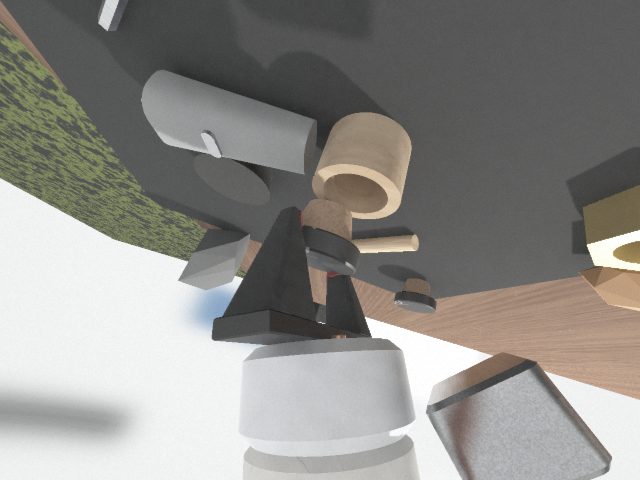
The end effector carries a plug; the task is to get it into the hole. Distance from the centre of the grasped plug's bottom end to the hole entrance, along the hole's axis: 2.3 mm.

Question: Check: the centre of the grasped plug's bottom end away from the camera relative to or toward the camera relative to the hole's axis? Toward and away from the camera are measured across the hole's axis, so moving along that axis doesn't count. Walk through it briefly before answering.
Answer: Leading end at (330, 210), hole at (354, 195)
Gap along the axis ≈ 2.3 mm
Pushed straight in, it lands at (331, 206)
Its miss has a component of 17.6 px away from the camera
Scale that way ≈ 1.09 px/mm
Offset = 17.6 / 1.09 = 16.1 mm
=> away
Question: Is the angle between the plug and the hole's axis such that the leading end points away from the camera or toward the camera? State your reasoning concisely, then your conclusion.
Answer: If it were straight, the plug would be seen about 61° from end-on
It's seen about 67° from end-on
Its rear end leans 67 - 61 = 6° away from the camera, so its leading end points toward the camera
=> toward
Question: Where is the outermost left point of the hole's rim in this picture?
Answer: (323, 186)
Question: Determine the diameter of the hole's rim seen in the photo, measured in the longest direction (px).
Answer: 66 px
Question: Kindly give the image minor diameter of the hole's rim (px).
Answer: 37 px
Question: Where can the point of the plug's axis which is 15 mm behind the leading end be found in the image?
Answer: (321, 237)
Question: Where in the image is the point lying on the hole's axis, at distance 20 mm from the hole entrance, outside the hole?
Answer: (343, 233)
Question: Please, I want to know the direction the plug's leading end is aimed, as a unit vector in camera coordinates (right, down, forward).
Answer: [0.29, -0.92, 0.27]
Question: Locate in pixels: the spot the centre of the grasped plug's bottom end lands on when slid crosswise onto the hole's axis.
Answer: (353, 199)
